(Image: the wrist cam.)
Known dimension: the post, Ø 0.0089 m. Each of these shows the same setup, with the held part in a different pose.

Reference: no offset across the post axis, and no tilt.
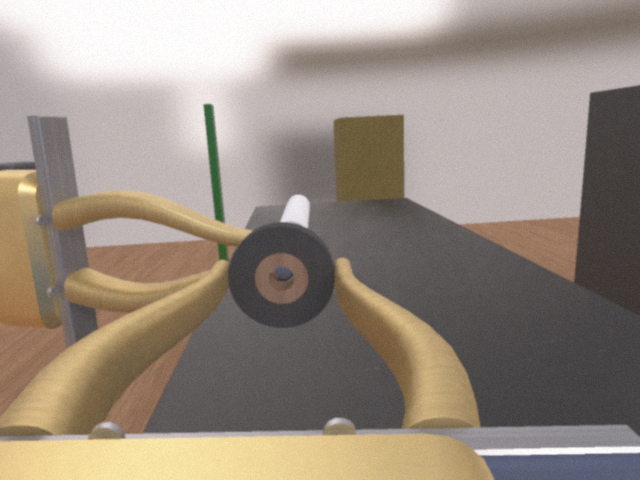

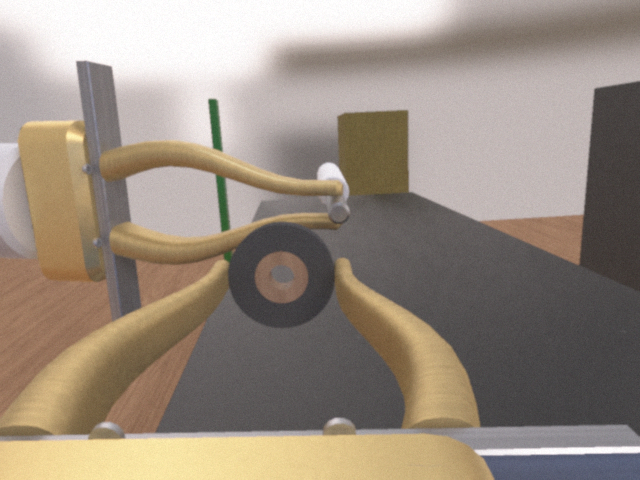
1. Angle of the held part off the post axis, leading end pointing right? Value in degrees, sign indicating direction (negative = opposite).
0

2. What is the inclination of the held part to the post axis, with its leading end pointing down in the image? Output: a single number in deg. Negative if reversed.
+4
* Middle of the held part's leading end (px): (283, 271)

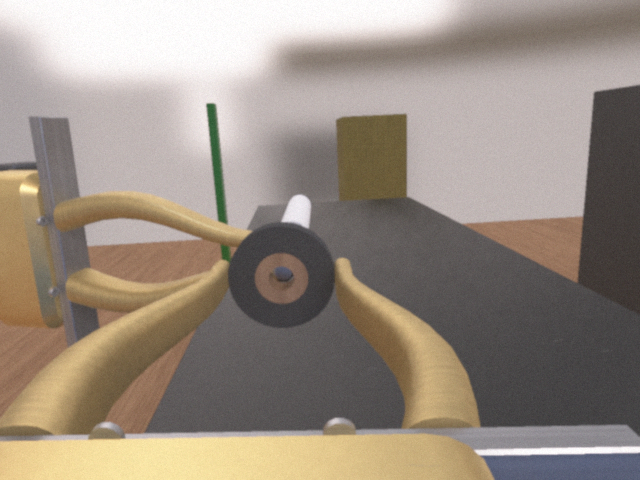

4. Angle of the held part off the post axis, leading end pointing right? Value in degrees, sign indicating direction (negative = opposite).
0

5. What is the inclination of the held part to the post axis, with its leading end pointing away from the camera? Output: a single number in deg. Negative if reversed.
0
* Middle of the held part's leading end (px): (283, 271)

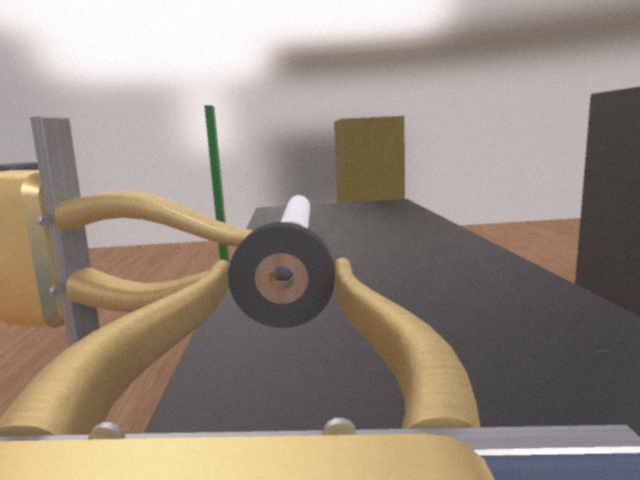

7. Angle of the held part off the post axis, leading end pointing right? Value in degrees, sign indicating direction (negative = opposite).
0

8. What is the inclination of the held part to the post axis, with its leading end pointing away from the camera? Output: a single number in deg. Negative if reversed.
0
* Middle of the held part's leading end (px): (283, 271)

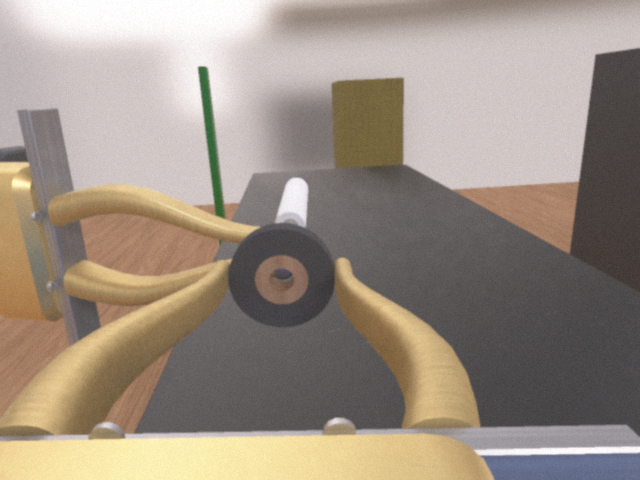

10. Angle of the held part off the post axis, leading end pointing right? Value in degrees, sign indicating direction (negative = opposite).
0

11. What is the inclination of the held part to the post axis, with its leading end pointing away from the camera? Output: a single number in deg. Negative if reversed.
0
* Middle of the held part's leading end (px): (283, 270)
